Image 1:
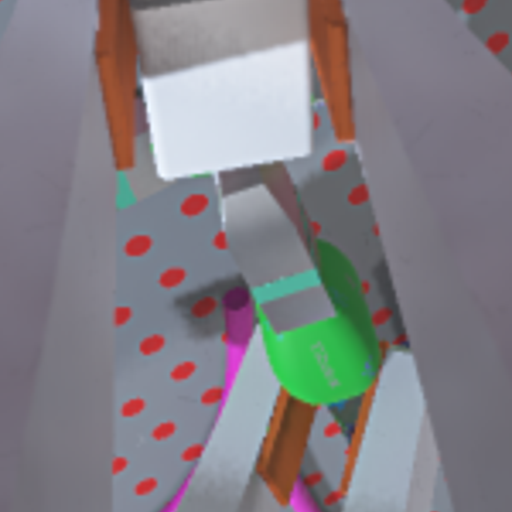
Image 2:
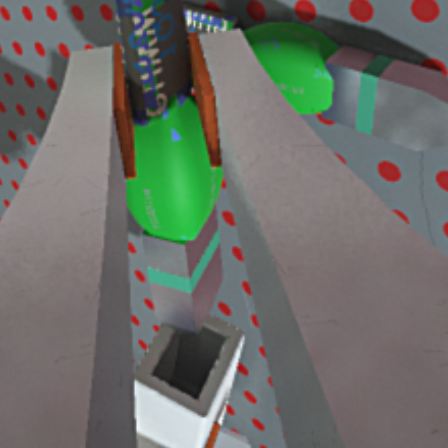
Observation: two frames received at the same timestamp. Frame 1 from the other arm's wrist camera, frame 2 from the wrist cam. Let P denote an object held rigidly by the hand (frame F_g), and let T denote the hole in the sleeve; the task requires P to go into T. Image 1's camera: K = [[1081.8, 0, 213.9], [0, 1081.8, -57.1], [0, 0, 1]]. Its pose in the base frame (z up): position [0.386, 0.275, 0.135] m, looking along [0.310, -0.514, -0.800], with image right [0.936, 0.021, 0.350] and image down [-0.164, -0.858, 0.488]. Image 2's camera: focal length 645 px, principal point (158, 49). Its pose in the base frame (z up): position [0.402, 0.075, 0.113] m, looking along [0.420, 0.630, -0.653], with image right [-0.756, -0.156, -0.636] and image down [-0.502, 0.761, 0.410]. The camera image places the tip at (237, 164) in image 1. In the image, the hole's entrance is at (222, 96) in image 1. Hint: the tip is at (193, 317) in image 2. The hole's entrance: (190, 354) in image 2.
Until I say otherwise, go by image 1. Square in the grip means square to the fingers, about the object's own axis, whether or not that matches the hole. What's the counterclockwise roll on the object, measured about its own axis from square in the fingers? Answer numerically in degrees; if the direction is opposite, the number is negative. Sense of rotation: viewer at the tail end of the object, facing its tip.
-30
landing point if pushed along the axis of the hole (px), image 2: (186, 352)
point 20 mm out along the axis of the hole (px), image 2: (203, 288)

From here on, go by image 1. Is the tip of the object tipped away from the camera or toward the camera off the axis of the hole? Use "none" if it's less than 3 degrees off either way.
none

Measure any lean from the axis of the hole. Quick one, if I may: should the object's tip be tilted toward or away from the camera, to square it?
Away
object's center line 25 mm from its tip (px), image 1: (296, 282)
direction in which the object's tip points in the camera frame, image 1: [-0.32, -0.73, -0.60]

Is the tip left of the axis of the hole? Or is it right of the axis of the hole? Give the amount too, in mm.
right, 0.9 mm

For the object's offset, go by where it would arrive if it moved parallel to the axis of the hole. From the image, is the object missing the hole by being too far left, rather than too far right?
No
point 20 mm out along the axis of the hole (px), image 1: (235, 215)

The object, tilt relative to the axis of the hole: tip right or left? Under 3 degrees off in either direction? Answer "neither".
left

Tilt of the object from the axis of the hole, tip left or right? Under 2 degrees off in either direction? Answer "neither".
left
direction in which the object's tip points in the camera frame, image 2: [0.12, 0.90, 0.42]
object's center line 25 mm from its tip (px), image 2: (179, 212)
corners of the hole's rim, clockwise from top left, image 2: (184, 314), (227, 336), (197, 398), (151, 373)

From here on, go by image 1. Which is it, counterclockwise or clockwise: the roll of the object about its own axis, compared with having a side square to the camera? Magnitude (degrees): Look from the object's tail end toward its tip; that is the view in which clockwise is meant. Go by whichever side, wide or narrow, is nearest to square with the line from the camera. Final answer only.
counterclockwise, 12 degrees
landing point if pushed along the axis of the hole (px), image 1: (230, 95)
